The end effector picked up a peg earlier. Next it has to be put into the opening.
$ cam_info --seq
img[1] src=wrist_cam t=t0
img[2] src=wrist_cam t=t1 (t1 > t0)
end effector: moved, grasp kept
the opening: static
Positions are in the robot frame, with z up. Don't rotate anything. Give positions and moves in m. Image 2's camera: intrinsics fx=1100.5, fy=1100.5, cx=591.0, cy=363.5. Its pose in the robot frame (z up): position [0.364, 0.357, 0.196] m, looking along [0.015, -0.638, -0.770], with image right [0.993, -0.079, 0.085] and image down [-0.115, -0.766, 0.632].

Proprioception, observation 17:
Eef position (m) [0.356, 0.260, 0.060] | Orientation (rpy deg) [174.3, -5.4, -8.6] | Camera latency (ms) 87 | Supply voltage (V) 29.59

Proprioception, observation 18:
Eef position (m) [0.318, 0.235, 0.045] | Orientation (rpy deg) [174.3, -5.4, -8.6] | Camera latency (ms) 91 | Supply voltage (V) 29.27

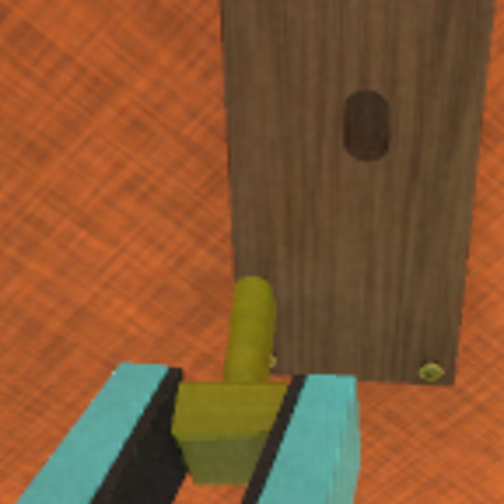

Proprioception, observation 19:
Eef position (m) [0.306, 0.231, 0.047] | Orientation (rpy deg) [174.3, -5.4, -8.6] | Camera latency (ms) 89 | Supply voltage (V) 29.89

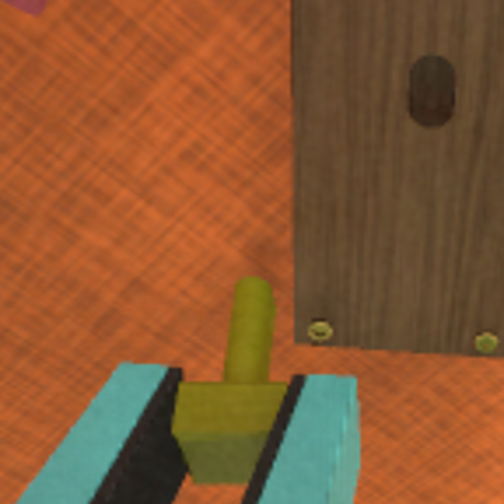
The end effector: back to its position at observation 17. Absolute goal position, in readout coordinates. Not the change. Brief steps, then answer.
Now at [0.306, 0.231, 0.047]
Move by [0.050, 0.029, 0.013]
x: 0.306 + 0.050 = 0.356
y: 0.231 + 0.029 = 0.260
z: 0.047 + 0.013 = 0.060
Final answer: [0.356, 0.260, 0.060]
